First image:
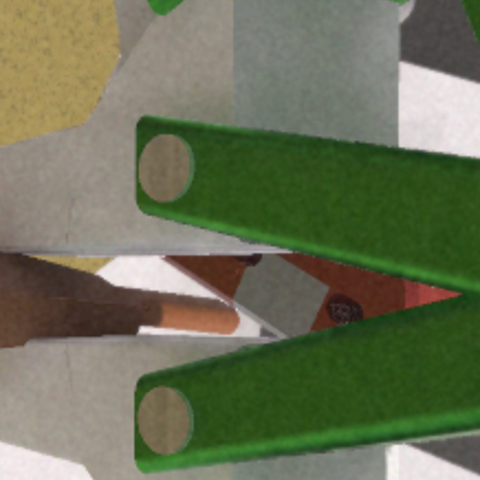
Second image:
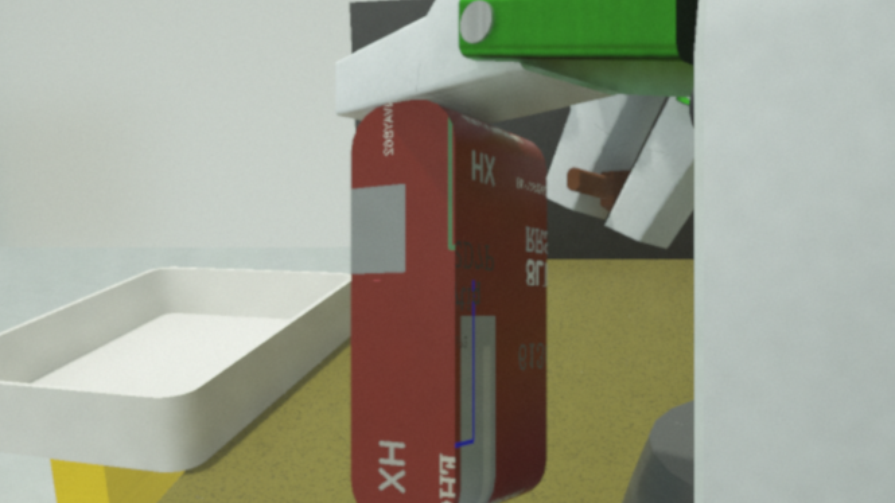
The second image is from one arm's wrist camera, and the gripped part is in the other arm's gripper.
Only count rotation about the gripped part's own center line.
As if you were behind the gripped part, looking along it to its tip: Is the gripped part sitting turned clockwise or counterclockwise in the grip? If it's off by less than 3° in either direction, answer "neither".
clockwise

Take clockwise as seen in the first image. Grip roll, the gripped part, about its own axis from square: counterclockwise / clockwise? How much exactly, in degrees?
27° clockwise

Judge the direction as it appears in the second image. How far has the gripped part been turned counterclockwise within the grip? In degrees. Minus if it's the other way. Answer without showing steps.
27

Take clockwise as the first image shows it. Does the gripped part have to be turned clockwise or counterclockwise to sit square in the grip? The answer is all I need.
counterclockwise
